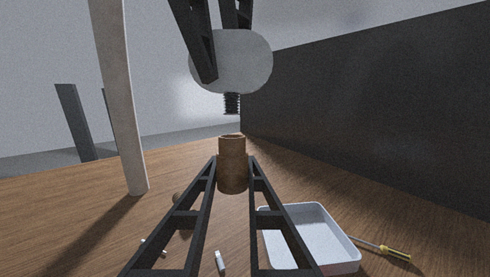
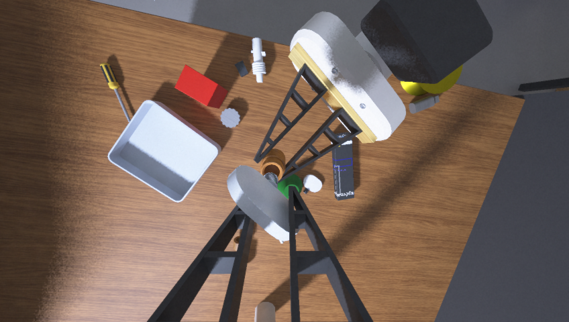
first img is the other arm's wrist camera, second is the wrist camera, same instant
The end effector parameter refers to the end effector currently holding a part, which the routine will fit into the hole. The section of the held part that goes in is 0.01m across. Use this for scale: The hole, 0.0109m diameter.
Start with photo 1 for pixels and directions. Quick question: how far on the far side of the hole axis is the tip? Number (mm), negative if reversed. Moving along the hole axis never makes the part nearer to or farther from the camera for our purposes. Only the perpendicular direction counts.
0.0
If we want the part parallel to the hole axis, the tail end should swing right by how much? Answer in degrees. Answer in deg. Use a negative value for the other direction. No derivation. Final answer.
0
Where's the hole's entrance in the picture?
(232, 136)
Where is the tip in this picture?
(231, 114)
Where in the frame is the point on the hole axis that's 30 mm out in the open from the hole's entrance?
(231, 80)
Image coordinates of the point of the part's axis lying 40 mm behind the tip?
(230, 35)
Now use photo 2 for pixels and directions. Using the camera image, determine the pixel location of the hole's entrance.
(271, 172)
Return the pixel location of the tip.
(270, 179)
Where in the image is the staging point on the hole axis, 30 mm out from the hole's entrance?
(267, 192)
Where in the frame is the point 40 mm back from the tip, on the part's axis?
(263, 217)
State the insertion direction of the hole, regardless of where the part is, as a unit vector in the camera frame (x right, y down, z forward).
[0.01, -0.31, 0.95]
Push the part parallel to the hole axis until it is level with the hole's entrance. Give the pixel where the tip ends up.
(271, 172)
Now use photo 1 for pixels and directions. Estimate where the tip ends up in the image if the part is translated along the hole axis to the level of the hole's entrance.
(232, 136)
